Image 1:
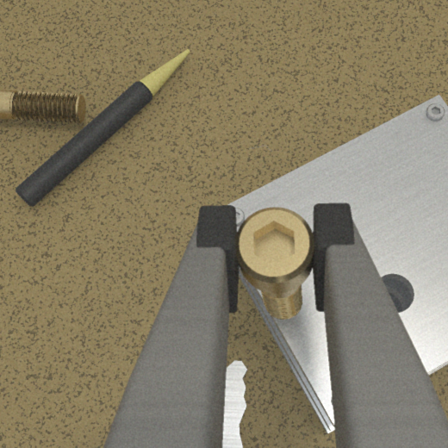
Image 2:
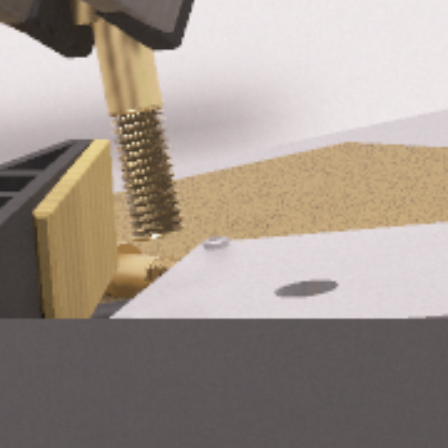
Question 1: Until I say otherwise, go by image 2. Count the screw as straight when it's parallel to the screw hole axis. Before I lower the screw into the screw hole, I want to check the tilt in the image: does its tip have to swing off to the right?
No
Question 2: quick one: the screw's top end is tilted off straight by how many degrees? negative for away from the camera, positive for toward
-1.6°
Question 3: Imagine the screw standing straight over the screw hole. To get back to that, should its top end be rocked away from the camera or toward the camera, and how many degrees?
Toward the camera, 1.6 degrees.
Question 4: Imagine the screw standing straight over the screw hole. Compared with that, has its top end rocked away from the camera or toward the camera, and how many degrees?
Away from the camera, 1.6 degrees.
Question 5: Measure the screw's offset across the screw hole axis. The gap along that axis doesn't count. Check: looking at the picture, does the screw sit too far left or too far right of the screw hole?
Too far left
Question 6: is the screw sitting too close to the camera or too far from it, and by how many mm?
too far from the camera, 21.7 mm
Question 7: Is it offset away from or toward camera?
Away
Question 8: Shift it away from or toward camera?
Toward
